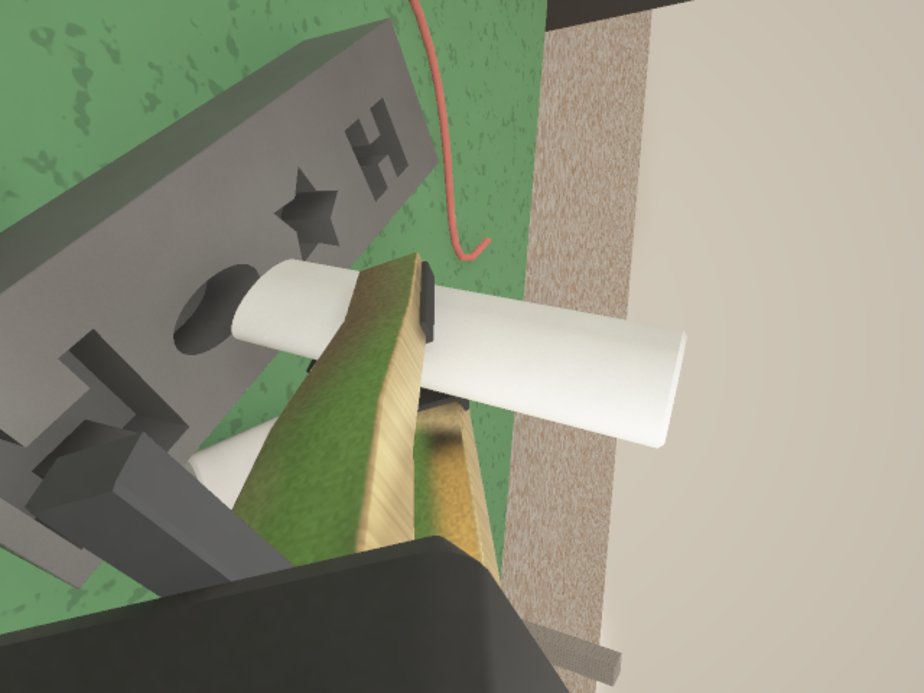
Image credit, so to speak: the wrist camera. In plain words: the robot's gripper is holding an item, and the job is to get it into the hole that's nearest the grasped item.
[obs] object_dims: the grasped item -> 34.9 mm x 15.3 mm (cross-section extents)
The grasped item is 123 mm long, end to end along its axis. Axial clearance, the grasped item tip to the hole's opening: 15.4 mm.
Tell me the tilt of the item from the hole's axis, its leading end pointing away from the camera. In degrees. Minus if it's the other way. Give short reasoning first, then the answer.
If it were straight, the item would be seen about 41° from end-on
It's seen about 49° from end-on
Its tail end leans 49 - 41 = 8° away from the camera, so its leading end points towards the camera
Answer: -8

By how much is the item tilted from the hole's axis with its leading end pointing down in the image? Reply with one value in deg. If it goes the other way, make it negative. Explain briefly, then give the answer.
Leading end at (266, 297)
50 mm back along its center line: (404, 327)
If it were straight, that would be at (395, 303)
The difference has a component of 24.0 px down in the image
At about 3.62 px/mm, that's 24.0 / 3.62 = 6.6 mm
Its tail end leans asin(6.6 / 50) = 8° that way, so its leading end points up in the image
Answer: -8

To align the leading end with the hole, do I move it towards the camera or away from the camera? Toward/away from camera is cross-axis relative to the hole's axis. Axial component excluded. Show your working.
Leading end at (266, 297), hole at (220, 307)
Gap along the axis ≈ 15.4 mm
Pushed straight in, it lands at (233, 295)
Its miss has a component of 12.8 px away from the camera
Scale that way ≈ 2.66 px/mm
Offset = 12.8 / 2.66 = 4.8 mm
Answer: towards

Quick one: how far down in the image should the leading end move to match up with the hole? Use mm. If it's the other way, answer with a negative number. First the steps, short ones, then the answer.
Leading end at (266, 297), hole at (220, 307)
Gap along the axis ≈ 15.4 mm
Pushed straight in, it lands at (233, 295)
Its miss has a component of 12.8 px up in the image
Scale that way ≈ 3.08 px/mm
Offset = 12.8 / 3.08 = 4.2 mm
Answer: 4.2

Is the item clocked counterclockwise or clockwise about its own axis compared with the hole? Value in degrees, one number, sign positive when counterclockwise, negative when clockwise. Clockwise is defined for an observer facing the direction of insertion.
0

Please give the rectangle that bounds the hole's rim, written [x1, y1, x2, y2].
[173, 264, 259, 355]

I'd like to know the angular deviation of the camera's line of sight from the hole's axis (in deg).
37 degrees
